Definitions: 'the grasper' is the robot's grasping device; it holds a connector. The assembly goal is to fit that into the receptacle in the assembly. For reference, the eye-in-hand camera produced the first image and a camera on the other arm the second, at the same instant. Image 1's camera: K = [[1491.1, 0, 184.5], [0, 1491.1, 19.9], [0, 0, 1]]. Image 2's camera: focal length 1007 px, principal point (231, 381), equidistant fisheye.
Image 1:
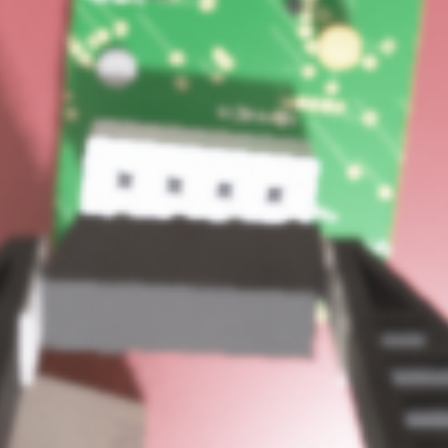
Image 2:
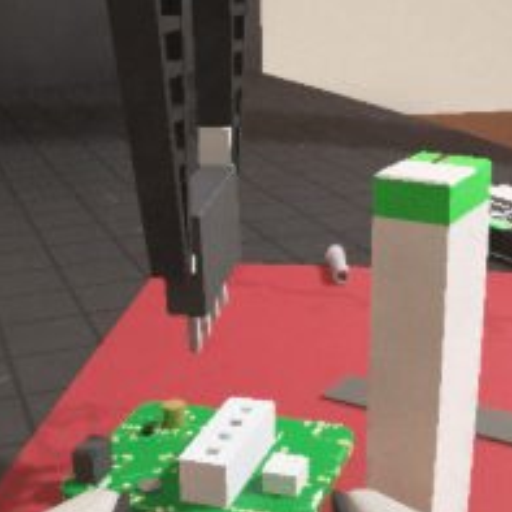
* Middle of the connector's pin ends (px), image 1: (207, 219)
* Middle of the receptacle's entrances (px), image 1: (199, 187)
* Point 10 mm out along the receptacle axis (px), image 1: (200, 208)
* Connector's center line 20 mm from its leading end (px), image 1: (190, 273)
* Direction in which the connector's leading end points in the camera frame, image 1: [0.12, -0.21, 0.97]
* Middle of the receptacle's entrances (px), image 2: (228, 428)
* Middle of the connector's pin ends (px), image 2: (209, 325)
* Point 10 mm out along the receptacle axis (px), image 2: (227, 392)
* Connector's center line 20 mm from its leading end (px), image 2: (203, 248)
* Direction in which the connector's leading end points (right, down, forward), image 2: [0.05, 0.86, 0.51]
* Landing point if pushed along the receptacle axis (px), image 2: (212, 425)
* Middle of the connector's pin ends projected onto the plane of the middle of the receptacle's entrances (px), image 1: (205, 161)
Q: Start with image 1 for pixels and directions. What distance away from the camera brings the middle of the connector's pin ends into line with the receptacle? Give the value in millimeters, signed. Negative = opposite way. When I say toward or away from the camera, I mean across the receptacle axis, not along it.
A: 4.2
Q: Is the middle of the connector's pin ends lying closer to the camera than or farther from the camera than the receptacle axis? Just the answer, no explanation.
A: Closer
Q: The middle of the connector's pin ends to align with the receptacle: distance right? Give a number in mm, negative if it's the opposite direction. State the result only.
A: -1.0
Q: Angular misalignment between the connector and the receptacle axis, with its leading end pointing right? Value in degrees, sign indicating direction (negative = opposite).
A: 7
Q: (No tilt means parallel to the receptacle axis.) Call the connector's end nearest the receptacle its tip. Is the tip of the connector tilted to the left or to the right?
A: The tip is tilted to the right.
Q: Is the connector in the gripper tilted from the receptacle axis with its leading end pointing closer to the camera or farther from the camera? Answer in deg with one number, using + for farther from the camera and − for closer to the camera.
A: 0
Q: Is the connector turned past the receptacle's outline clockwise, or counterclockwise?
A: counterclockwise
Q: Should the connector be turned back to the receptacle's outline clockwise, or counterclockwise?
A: clockwise
